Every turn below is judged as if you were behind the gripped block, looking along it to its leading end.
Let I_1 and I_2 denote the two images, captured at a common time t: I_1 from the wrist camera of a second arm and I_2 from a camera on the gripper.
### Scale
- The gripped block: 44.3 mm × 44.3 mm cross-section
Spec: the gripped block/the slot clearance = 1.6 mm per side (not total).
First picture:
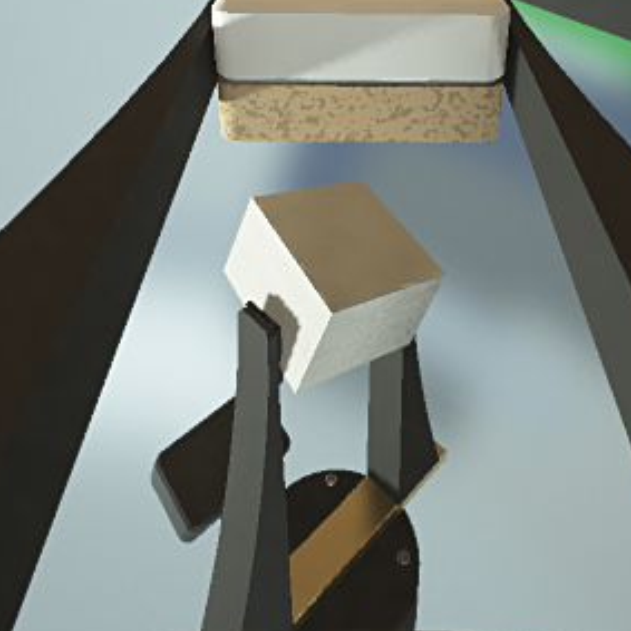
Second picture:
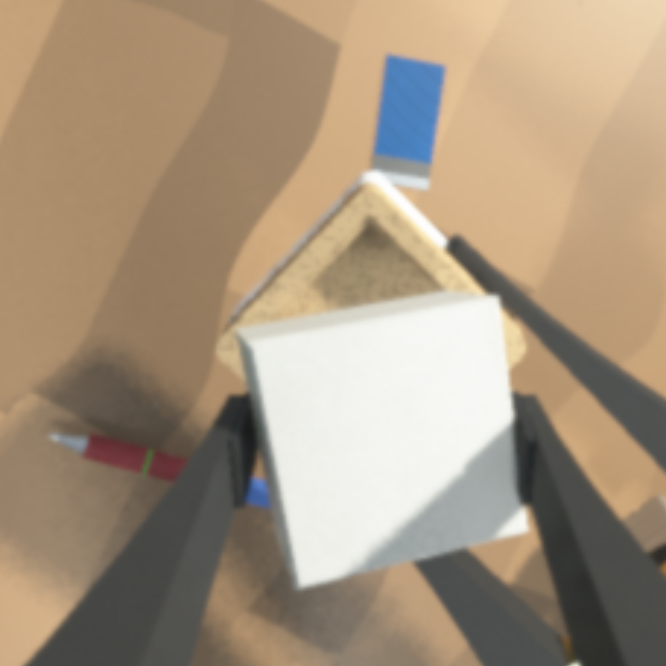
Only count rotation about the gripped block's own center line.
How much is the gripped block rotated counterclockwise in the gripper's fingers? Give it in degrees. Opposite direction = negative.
+9
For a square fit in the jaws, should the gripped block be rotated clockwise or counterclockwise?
Clockwise
